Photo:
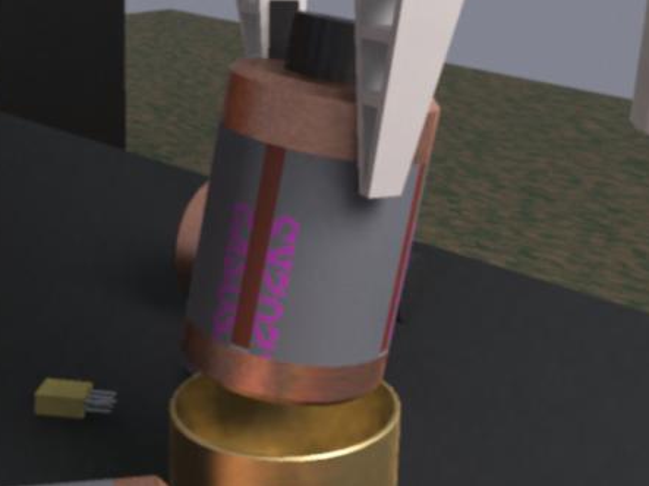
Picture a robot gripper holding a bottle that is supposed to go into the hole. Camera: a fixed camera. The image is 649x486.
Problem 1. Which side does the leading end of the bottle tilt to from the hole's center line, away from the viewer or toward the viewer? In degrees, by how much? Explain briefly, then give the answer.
If it were straight, the bottle would be seen about 66° from end-on
It's seen about 68° from end-on
Its back end leans 68 - 66 = 2° away from the viewer, so its leading end points toward the viewer
Answer: 2° toward
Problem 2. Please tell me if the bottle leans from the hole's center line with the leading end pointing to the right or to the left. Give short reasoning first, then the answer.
Leading end at x=281, y=364
50 mm back along its center line: x=323, y=145
If it were straight, that would be at x=285, y=142
The difference has a component of 38.6 px to the right
At about 4.77 px/mm, that's 38.6 / 4.77 = 8.1 mm
Its back end leans asin(8.1 / 50) = 9° that way, so its leading end points to the left
Answer: left
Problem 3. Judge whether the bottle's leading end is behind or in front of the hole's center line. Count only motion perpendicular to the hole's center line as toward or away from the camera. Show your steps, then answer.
Leading end at x=281, y=364, hole at x=285, y=400
Gap along the axis ≈ 7.9 mm
Pushed straight in, it lands at x=280, y=397
Its miss has a component of 3.1 px away from the viewer
Scale that way ≈ 2.02 px/mm
Offset = 3.1 / 2.02 = 1.5 mm
Answer: behind
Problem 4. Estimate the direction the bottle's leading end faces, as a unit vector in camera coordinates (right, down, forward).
[-0.20, 0.96, 0.19]
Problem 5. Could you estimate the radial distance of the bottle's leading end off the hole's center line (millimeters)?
2.0
